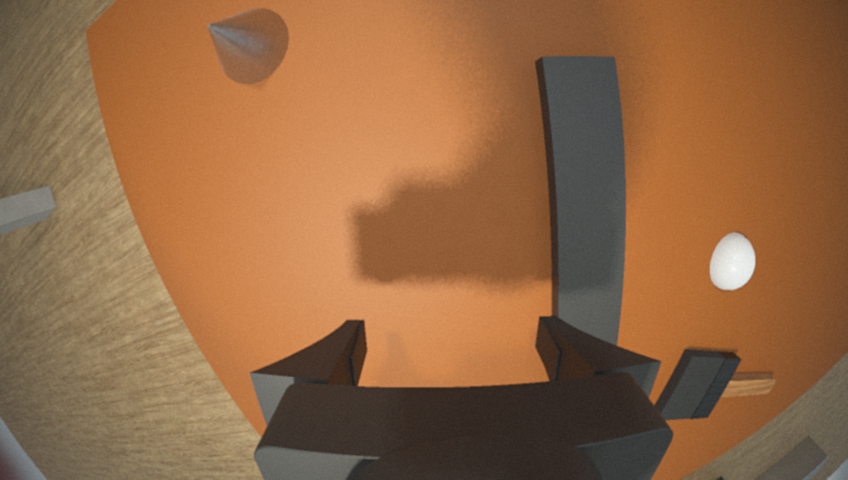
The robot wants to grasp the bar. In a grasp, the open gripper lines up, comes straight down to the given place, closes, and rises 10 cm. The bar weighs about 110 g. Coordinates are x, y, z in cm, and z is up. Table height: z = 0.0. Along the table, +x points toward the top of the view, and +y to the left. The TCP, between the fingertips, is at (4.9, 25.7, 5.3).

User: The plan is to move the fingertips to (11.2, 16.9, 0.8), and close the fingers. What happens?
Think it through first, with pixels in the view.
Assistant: Open fingertips: (537, 188) and (658, 192)
Their height above the table: 0.8 cm
Way in: clear.
The fingers overlap it by 0.6 cm from their tips.
Width at the pads: 4.4 cm
Once gripped, the pads press on it head-on.
Weight: about 110 g
Center of mass: (588, 237), 2.9 cm horizontally from the middle of where it's gripped
The pads can hold that.
Answer: It's held firmly, and lifts cleanly.

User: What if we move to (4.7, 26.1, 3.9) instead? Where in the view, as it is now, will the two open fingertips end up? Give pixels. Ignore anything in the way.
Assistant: (361, 324) and (520, 322)

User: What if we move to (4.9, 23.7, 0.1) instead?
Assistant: (413, 290) and (545, 287)
